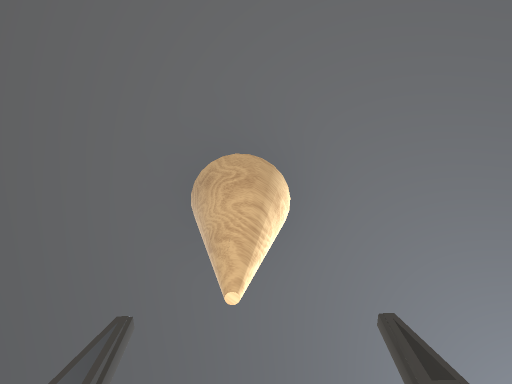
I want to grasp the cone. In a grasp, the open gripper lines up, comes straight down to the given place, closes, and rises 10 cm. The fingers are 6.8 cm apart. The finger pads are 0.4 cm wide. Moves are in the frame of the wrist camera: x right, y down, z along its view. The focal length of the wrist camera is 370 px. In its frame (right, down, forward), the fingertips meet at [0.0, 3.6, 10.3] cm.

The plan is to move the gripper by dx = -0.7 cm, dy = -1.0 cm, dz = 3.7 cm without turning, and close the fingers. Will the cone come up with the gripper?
Yes.

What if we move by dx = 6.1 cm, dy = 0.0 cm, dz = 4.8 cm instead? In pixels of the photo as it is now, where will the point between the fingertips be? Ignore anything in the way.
[405, 279]

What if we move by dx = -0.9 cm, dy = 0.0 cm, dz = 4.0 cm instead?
[233, 284]
